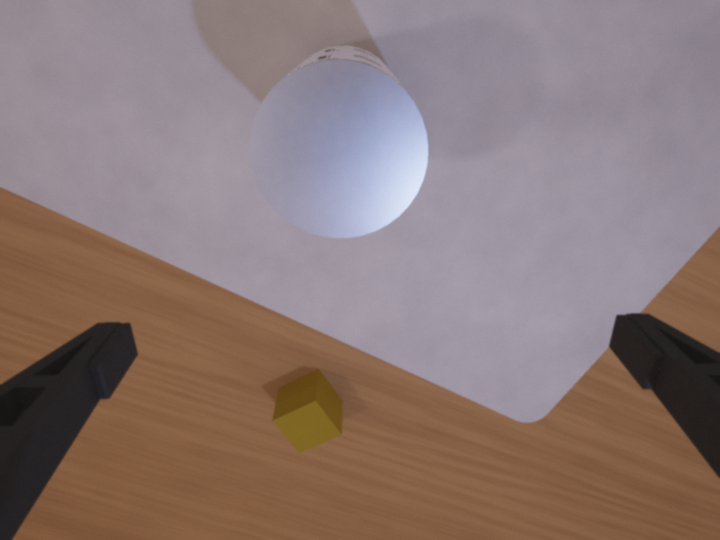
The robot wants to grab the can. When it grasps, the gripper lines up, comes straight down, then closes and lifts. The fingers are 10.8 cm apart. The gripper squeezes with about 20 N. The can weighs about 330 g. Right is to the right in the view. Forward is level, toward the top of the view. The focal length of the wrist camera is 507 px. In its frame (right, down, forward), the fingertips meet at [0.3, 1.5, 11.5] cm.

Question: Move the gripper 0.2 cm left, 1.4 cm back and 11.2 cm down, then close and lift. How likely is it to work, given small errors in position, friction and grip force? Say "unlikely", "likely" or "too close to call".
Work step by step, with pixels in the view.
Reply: Open fingertips: [235, 221] and [482, 218]
Their height above the table: 10.1 cm
Way in: clear.
The fingers overlap it by 2.1 cm from their tips.
They only catch its edge, so the first finger pushes it aside.
Answer: unlikely
